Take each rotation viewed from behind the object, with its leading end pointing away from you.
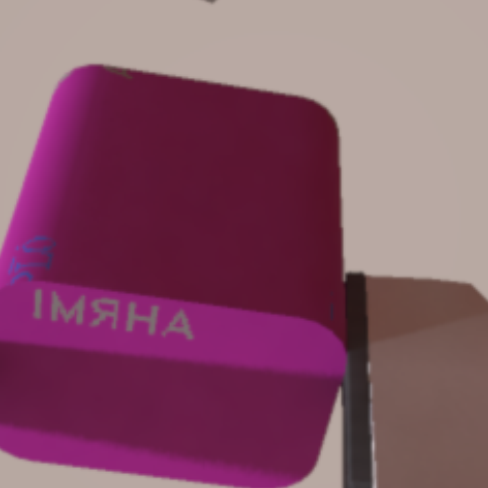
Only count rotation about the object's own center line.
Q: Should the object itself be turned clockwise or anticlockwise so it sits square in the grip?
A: Anticlockwise
